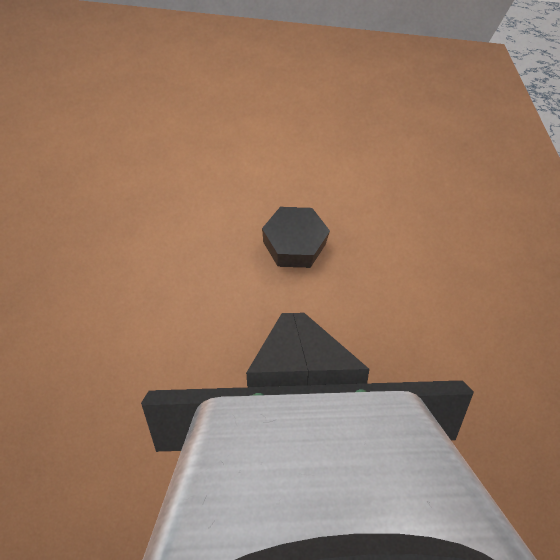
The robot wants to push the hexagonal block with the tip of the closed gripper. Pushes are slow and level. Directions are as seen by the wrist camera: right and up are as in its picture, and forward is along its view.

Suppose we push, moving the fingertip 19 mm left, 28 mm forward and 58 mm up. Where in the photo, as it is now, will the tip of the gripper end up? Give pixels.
[266, 236]

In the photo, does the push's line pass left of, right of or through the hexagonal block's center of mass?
Left of it

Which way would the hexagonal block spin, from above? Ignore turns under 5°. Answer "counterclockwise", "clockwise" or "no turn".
clockwise

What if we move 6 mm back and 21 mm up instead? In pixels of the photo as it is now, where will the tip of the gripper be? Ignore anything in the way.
[293, 286]
